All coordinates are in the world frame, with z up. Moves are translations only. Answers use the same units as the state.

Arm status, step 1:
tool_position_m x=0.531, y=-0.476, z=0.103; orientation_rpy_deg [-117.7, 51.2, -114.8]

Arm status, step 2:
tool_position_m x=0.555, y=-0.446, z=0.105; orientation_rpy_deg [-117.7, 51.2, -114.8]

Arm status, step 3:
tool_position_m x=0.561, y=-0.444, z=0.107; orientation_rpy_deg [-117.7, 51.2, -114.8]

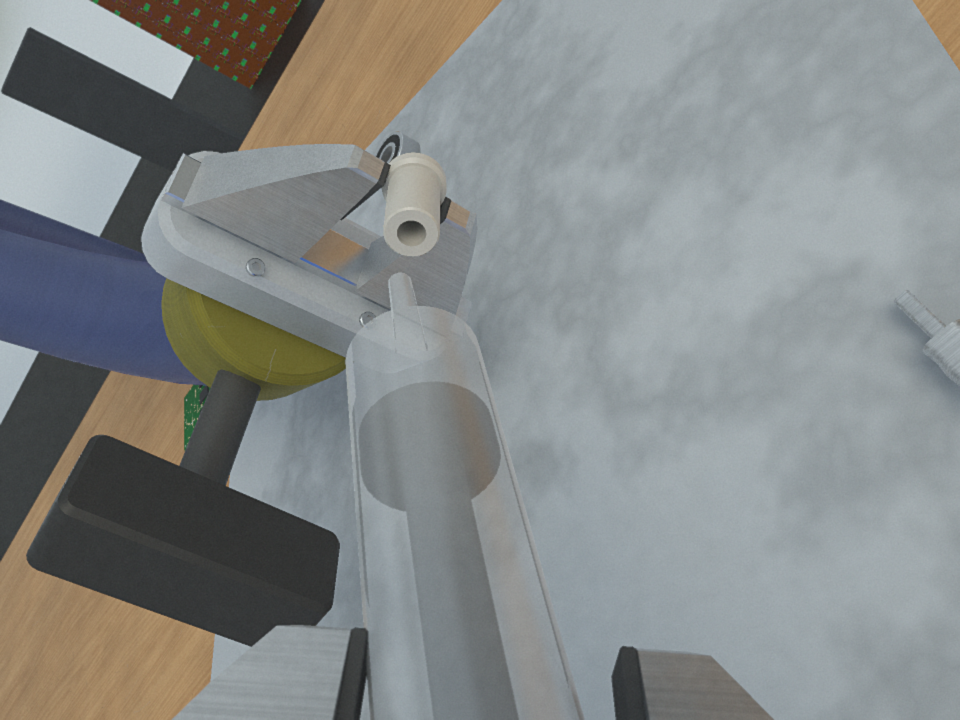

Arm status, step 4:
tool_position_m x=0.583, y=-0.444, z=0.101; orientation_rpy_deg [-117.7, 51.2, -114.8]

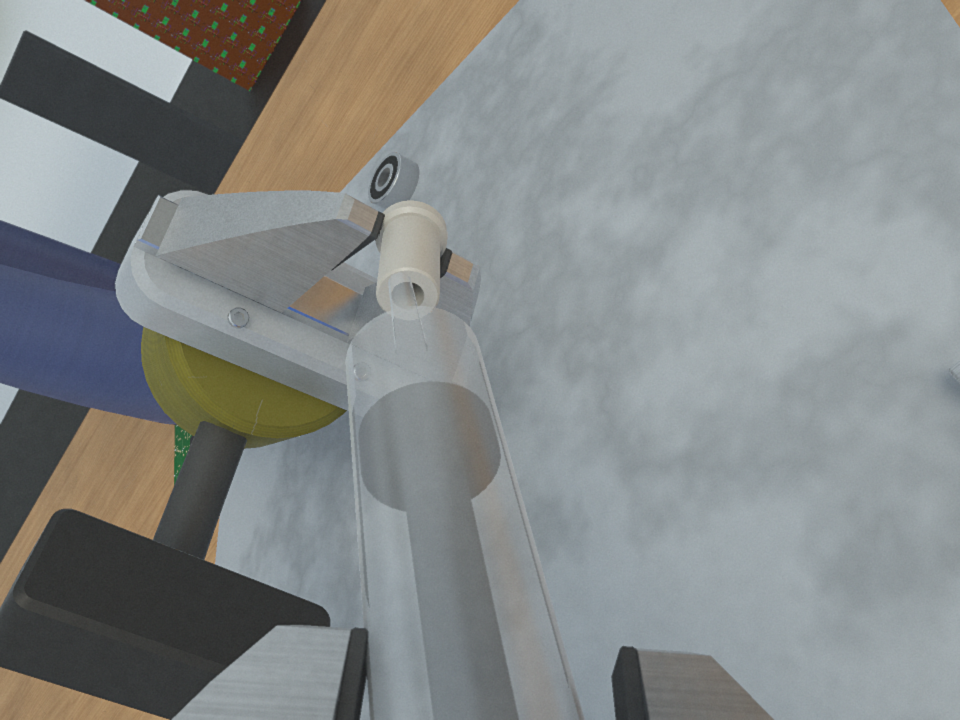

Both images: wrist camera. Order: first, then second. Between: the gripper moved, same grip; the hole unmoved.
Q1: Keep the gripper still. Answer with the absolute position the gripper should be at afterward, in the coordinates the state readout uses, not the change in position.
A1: x=0.583, y=-0.444, z=0.101

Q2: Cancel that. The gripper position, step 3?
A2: x=0.561, y=-0.444, z=0.107
